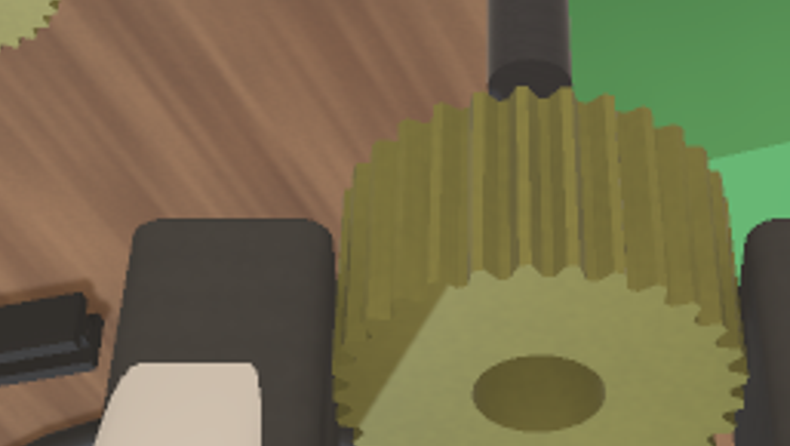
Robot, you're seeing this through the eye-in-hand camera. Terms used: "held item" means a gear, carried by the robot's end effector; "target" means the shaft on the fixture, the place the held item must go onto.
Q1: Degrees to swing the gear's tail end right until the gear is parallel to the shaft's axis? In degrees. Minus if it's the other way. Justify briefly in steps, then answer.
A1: Leading end at x=534, y=216
10 mm back along its center line: x=538, y=360
If it were straight, that would be at x=538, y=365
The difference has a component of 0.2 px left
At about 17.91 px/mm, that's 0.2 / 17.91 = 0.0 mm
Its tail end leans asin(0.0 / 10) = 0° that way
Final answer: 0
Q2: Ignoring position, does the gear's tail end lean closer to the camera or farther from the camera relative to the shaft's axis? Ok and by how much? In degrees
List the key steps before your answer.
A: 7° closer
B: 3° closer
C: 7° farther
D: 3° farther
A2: If it were straight, the gear would be seen about 55° from end-on
It's seen about 52° from end-on
Its tail end leans 55 - 52 = 3° closer to the camera, so its leading end points farther from the camera
Final answer: B
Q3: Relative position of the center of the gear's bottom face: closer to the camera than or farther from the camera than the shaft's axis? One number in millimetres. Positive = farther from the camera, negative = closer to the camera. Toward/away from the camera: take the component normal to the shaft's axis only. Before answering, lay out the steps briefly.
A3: Leading end at x=534, y=216, shaft at x=530, y=86
Gap along the axis ≈ 10.5 mm
Pushed straight on, it lands at x=531, y=79
Its miss has a component of 7.2 px closer to the camera
Scale that way ≈ 9.96 px/mm
Offset = 7.2 / 9.96 = 0.7 mm
Final answer: -0.7
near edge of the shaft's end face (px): x=529, y=59
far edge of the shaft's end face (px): x=530, y=113
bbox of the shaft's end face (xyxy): [487, 59, 572, 113]
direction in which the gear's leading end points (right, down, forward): [0.00, -0.64, 0.77]
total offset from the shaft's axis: 0.7 mm
